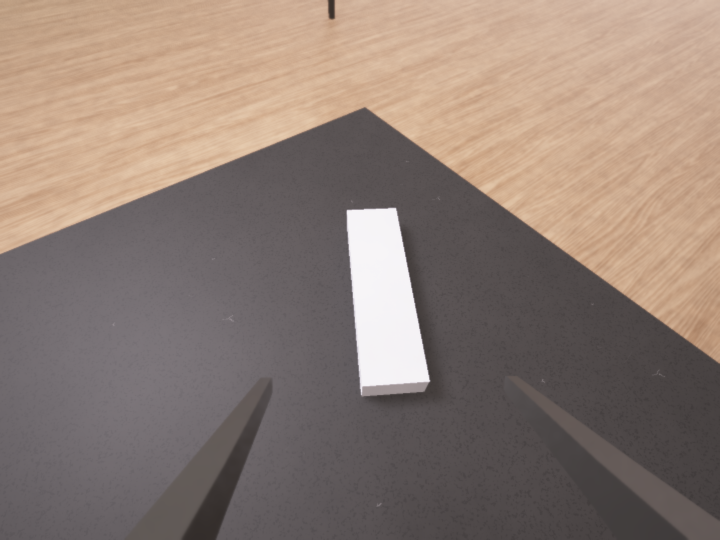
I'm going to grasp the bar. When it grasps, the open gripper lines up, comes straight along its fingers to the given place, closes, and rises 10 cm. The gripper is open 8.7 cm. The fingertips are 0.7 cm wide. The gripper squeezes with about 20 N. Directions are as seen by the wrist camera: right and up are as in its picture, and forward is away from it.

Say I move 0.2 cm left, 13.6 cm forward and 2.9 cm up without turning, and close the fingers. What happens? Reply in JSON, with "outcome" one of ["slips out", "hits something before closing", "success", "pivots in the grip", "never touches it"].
{"outcome": "success"}

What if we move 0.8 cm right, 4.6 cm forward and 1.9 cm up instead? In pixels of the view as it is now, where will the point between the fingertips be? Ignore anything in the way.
(397, 317)

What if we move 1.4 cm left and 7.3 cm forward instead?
(355, 343)

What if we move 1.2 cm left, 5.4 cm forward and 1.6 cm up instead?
(358, 320)

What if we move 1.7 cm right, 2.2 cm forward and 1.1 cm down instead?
(424, 393)

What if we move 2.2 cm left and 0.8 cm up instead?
(330, 361)

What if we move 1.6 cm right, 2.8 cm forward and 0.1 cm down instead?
(420, 366)

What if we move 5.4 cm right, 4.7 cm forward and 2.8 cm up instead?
(489, 298)
